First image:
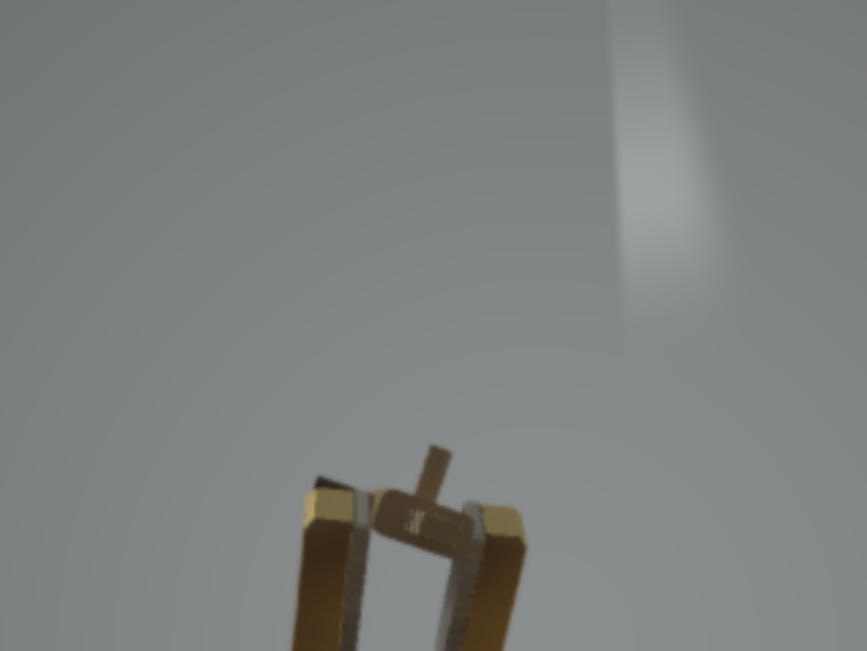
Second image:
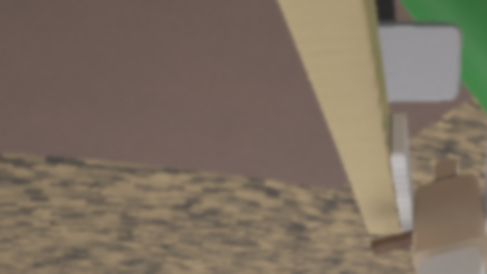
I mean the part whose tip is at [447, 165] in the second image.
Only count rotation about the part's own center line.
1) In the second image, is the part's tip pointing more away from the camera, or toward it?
away
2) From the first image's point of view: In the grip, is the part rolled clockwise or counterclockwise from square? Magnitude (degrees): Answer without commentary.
14 deg clockwise
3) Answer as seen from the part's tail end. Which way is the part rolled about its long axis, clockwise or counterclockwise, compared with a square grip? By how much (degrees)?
14 deg counterclockwise
